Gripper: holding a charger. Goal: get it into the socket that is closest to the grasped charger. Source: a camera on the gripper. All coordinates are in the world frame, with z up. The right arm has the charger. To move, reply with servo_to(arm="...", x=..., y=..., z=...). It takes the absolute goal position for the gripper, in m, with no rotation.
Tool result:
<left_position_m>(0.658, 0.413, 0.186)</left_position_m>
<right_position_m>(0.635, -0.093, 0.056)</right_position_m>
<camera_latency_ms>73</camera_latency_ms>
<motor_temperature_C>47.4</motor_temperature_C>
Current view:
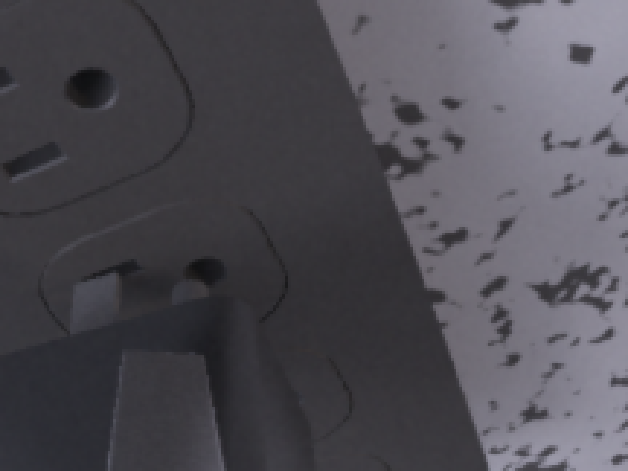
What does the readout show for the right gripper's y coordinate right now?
-0.093 m

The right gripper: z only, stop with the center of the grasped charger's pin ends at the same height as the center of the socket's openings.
servo_to(arm="right", x=0.635, y=-0.093, z=0.054)
